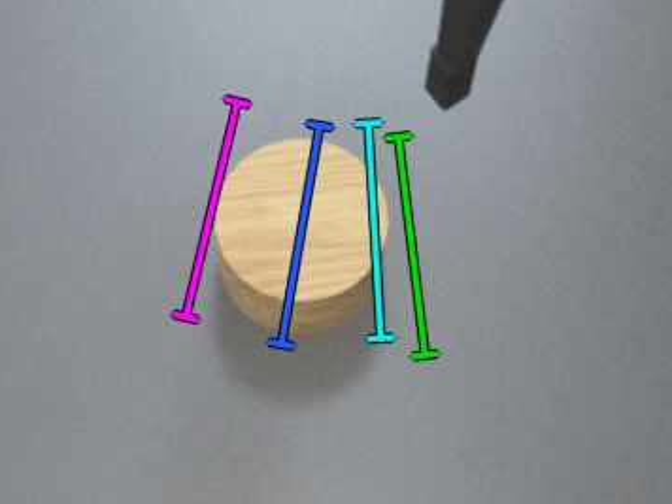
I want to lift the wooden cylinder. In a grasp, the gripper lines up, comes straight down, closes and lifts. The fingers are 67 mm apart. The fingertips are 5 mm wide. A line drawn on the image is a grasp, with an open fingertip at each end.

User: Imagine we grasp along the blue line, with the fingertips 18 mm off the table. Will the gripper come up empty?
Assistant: No.
